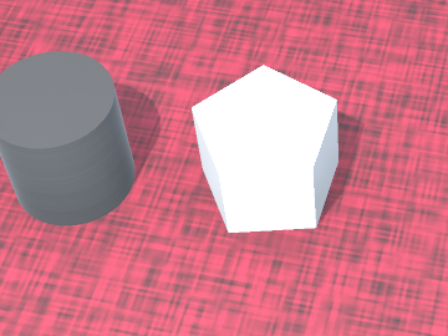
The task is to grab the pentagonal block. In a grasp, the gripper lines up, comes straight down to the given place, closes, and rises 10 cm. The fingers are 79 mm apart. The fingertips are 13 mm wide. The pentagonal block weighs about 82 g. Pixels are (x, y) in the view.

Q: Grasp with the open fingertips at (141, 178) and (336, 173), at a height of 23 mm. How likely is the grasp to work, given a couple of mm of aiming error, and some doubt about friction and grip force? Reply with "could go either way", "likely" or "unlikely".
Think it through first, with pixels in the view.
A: Way in: clear.
The fingers overlap it by 17 mm from their tips.
Width at the pads: 46 mm
Once gripped, the pads press on it about 20° from head-on.
Weight: about 82 g
Center of mass: (268, 153), 14 mm horizontally from the middle of where it's gripped
The pads can hold that.
Answer: likely
